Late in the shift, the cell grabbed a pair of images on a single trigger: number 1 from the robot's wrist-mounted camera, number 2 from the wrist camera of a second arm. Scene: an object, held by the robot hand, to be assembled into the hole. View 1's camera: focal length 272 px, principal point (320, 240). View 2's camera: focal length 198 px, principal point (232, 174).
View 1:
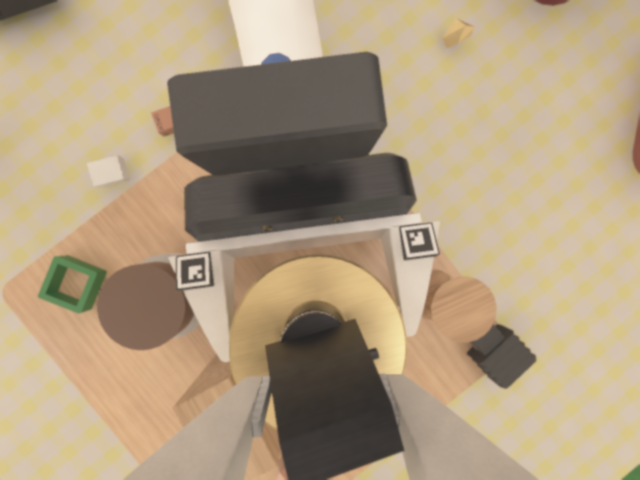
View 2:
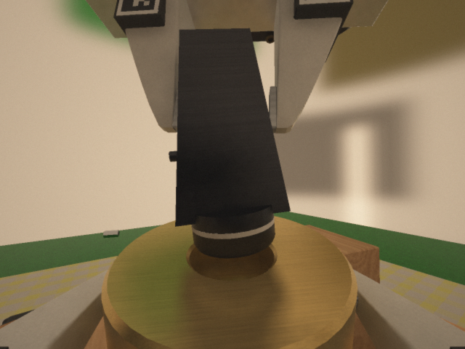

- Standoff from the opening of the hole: 3.7 mm
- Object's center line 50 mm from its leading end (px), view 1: (329, 398)
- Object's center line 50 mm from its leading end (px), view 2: (220, 95)

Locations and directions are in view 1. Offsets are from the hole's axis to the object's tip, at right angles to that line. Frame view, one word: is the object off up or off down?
down

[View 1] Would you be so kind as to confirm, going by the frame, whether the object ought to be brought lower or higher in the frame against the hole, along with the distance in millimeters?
Higher, 2.2 mm

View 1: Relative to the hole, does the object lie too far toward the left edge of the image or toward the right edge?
It lies too far toward the left edge.

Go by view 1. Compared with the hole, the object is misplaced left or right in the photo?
Left
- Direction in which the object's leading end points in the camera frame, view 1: [-0.10, 0.10, 0.99]
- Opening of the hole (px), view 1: (315, 336)
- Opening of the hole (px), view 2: (231, 250)

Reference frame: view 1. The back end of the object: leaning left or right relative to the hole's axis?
Right

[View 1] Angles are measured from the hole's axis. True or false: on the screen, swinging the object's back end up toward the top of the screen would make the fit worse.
False

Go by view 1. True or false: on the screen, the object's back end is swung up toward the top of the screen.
False
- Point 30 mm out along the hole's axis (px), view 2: (230, 166)
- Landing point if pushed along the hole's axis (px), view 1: (314, 341)
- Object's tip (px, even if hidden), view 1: (313, 343)
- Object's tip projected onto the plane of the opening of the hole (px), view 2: (234, 247)
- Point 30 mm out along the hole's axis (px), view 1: (315, 355)

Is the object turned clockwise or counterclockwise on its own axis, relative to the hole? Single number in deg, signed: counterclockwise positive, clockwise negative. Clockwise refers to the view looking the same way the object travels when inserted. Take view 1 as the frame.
1
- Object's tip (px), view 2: (234, 238)

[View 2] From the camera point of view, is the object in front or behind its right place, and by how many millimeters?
Behind, 2.0 mm

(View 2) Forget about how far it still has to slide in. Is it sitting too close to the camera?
No
